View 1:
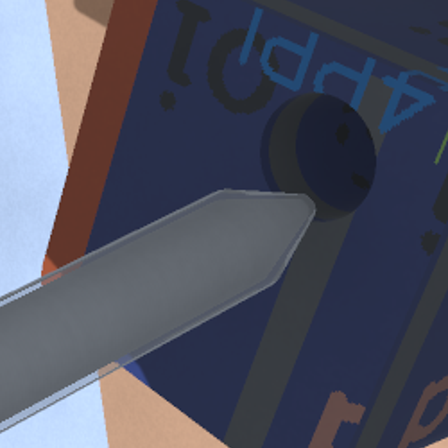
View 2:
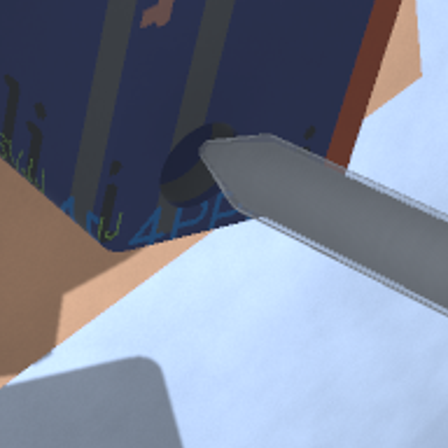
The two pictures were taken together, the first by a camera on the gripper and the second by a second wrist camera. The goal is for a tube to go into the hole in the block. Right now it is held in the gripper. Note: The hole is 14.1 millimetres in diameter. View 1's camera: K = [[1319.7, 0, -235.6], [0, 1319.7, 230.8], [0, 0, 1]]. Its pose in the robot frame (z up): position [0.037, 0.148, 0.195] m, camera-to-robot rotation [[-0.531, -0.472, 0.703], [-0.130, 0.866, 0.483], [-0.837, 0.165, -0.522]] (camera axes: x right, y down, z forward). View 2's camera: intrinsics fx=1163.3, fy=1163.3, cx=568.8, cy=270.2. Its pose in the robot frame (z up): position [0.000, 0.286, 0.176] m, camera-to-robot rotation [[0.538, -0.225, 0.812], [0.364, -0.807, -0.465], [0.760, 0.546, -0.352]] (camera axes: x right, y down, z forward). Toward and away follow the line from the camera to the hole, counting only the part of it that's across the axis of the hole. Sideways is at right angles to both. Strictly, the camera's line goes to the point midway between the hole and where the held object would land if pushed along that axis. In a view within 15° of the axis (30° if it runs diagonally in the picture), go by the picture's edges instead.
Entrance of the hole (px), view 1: (315, 157)
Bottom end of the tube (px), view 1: (304, 206)
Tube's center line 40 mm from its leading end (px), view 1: (24, 351)
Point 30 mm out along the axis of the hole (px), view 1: (122, 200)
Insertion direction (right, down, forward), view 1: [0.84, -0.16, 0.52]
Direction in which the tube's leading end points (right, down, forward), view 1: [0.84, -0.35, 0.42]
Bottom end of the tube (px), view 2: (207, 149)
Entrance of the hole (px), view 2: (201, 165)
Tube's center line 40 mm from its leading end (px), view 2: (426, 254)
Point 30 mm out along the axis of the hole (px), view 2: (348, 281)
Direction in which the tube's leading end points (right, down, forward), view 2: [-0.81, -0.37, 0.46]
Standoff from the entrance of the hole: 2.4 mm
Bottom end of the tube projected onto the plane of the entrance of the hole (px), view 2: (196, 140)
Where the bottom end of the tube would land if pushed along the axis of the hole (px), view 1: (318, 203)
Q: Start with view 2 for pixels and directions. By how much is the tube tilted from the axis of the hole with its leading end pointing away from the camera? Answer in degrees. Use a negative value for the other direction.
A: 8
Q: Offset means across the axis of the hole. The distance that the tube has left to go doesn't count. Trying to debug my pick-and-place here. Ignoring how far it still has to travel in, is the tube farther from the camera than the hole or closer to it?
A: Closer
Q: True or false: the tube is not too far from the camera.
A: True
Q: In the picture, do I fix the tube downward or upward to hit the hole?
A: Fix it downward in the picture.
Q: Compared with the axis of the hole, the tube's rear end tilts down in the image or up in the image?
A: Up
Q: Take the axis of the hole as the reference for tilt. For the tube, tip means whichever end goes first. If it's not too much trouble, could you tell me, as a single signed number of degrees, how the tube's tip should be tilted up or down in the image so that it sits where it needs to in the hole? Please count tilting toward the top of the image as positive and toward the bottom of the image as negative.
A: +9°
